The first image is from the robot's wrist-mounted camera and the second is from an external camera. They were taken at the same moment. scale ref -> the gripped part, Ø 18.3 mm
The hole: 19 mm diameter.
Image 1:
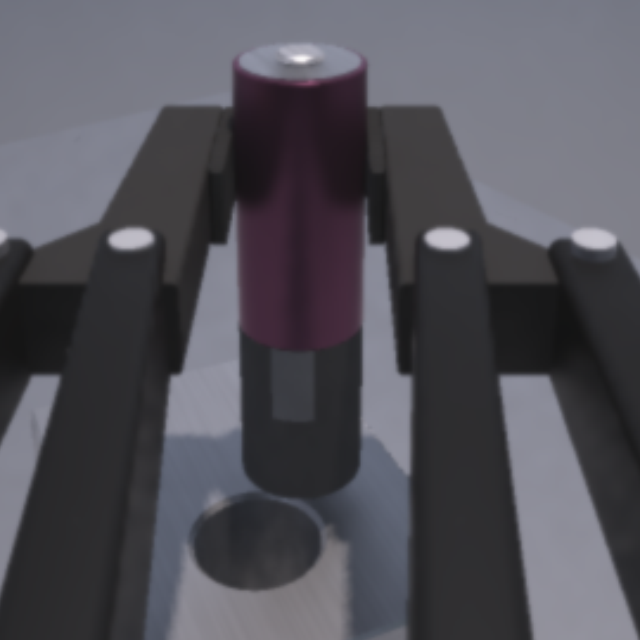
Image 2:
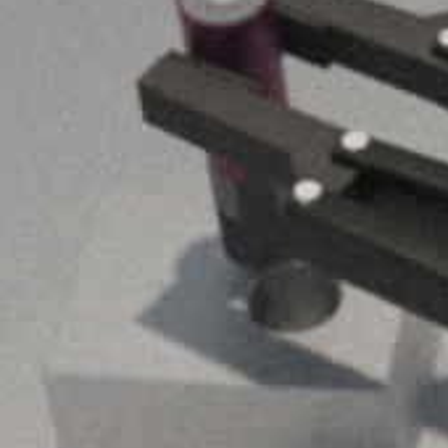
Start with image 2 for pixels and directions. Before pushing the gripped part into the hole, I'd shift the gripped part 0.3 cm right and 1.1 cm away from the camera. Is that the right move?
No. That move goes the wrong way. Move the gripped part 0.3 cm right and 1.1 cm toward the camera. Then push it straight in.
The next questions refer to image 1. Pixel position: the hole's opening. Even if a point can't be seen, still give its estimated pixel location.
(257, 538)
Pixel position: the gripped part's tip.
(301, 461)
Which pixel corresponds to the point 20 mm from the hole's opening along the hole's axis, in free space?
(254, 425)
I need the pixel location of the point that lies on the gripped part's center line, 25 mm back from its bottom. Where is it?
(301, 320)
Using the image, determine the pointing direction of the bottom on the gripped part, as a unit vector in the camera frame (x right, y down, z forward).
[-0.01, 0.94, 0.35]
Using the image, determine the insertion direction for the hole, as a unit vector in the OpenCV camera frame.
[0.00, 0.93, 0.36]
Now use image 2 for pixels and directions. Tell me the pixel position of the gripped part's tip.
(267, 239)
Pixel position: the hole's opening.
(293, 296)
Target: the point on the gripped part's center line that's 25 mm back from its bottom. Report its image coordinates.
(251, 149)
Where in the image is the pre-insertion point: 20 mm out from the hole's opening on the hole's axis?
(282, 226)
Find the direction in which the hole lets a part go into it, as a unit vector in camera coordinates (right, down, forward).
[0.02, 0.68, 0.73]
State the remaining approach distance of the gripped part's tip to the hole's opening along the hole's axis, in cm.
0.6 cm
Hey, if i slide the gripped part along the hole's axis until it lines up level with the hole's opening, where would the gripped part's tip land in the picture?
(271, 260)
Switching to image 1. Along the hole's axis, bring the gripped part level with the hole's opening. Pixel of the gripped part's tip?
(301, 492)
